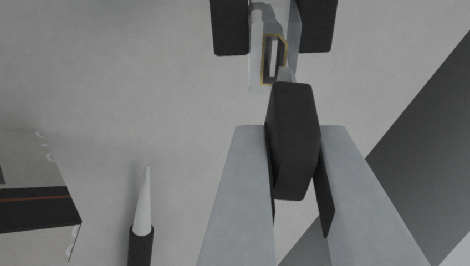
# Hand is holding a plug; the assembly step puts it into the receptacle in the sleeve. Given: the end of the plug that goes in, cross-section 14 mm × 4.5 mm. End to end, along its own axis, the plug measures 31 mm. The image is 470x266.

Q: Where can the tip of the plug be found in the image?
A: [283, 88]
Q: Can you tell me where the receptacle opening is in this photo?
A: [273, 61]
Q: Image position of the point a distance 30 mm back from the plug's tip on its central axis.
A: [293, 177]
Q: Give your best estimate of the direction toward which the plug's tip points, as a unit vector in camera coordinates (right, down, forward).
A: [0.02, -0.71, 0.70]
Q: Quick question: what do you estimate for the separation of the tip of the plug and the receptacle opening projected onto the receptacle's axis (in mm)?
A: 4.0 mm
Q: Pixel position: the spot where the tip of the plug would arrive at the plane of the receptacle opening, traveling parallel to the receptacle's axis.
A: [281, 79]
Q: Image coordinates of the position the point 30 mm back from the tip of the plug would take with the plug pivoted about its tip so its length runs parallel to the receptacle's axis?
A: [295, 176]
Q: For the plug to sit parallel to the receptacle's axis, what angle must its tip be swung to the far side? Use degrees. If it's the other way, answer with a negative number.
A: 1
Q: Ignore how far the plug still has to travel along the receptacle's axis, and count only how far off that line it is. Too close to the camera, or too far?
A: Too far.
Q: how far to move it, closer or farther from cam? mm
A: closer, 6.3 mm
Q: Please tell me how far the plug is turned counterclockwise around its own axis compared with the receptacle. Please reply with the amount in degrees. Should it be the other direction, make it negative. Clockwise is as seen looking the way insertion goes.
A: -5
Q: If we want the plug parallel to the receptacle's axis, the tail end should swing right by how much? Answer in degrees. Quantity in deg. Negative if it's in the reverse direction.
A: 1
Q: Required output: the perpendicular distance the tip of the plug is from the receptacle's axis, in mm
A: 6.4 mm
